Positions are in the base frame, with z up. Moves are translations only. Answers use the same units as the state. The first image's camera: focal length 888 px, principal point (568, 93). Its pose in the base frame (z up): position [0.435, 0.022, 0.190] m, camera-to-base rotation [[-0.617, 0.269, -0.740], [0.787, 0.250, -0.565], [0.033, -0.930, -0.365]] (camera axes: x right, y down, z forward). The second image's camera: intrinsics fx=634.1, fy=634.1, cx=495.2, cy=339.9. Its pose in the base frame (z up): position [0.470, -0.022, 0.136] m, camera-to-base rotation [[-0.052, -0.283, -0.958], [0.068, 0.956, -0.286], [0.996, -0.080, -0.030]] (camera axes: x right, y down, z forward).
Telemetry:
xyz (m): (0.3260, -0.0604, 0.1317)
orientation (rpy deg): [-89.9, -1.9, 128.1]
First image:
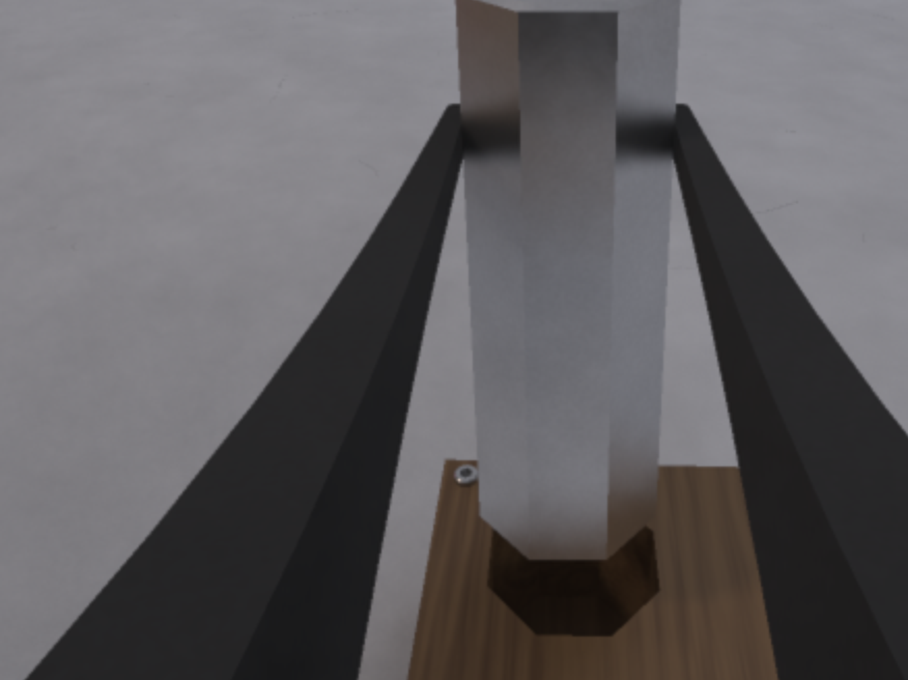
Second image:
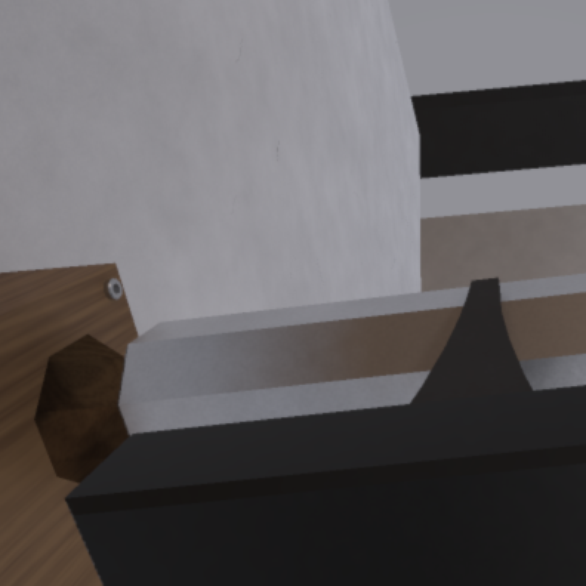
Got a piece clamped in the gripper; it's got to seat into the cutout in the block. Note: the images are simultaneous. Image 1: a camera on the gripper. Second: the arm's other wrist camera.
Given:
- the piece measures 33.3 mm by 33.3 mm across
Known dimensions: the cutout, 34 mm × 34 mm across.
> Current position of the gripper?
(0.3260, -0.0604, 0.1317)
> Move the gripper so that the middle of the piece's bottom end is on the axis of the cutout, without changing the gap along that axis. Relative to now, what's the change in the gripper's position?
(-0.0008, 0.0015, 0.0000)
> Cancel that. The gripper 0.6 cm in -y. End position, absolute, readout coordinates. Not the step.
(0.3260, -0.0664, 0.1317)
